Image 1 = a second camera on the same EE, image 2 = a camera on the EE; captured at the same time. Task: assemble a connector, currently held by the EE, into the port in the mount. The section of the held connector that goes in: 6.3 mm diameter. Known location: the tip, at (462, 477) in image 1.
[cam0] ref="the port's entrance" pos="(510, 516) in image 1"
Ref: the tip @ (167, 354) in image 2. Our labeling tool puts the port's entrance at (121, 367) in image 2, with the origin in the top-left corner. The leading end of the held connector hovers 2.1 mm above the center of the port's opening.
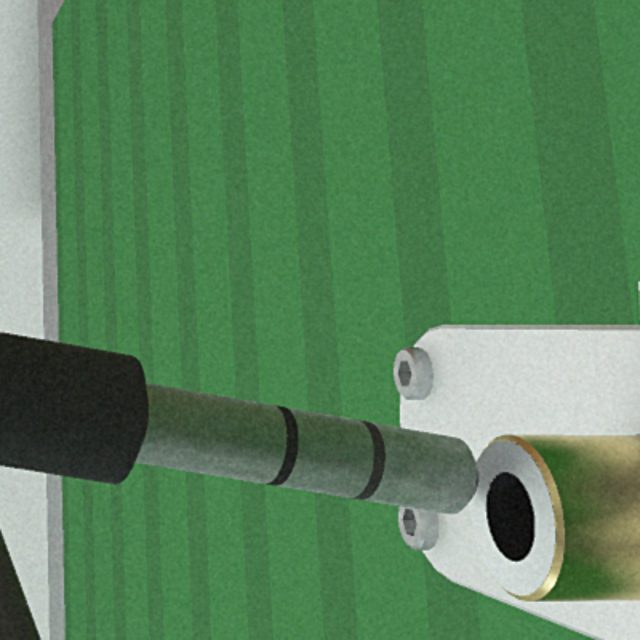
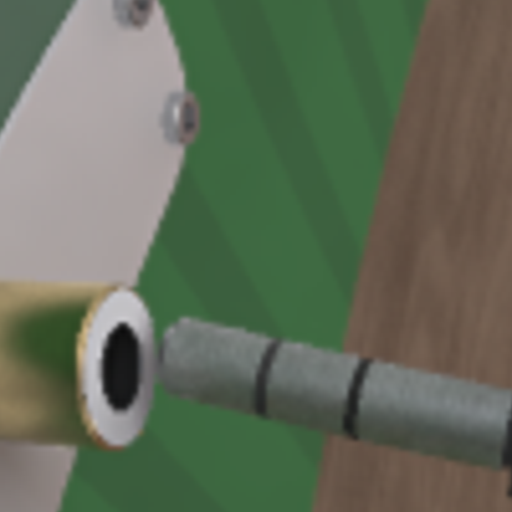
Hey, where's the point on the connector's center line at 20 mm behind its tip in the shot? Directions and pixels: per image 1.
(239, 439)

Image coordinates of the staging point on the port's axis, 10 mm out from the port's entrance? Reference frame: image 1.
(390, 516)

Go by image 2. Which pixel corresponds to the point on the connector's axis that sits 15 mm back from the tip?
(338, 394)

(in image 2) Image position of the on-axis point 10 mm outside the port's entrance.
(233, 374)

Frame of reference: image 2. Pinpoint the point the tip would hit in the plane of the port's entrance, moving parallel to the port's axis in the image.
(145, 352)

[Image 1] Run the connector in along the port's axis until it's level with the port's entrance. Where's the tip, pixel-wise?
(486, 477)

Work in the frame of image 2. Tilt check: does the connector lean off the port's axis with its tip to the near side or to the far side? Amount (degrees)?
5° to the near side

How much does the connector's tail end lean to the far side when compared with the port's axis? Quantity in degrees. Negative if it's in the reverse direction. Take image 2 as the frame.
5

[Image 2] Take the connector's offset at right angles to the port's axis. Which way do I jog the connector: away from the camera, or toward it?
toward

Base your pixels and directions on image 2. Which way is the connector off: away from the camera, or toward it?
away

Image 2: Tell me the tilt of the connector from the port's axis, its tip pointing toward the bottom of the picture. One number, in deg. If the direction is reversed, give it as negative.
-9

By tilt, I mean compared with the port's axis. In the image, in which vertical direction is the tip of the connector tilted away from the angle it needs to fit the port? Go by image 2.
Up

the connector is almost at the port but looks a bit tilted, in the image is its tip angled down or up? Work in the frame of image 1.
its tip is angled down.

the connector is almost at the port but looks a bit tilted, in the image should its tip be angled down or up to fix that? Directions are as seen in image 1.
its tip should be angled up.
